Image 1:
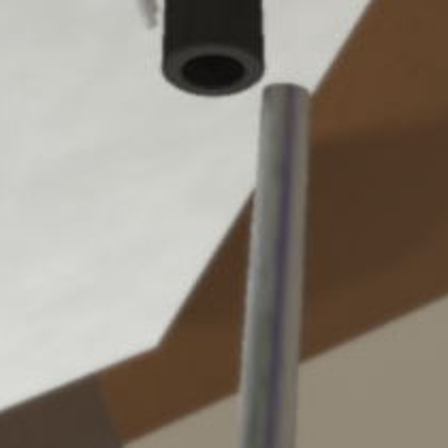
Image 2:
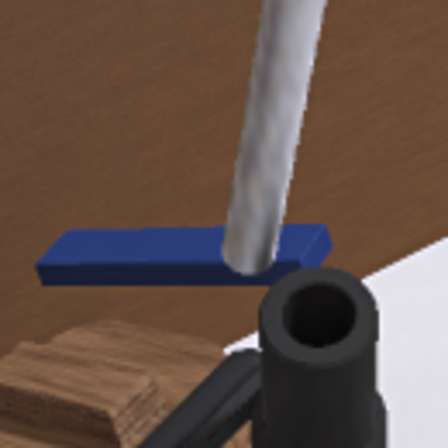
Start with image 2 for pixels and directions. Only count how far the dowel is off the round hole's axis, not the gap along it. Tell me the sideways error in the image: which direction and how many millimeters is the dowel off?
Left, 8 mm

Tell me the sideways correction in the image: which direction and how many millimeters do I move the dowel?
Right, 8 mm

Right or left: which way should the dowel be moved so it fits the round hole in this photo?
right

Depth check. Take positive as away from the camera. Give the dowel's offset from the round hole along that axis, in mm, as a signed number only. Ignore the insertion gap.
+5

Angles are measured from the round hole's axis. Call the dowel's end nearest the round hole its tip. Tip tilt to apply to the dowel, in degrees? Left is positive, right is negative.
-8°

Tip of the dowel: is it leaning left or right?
Left.
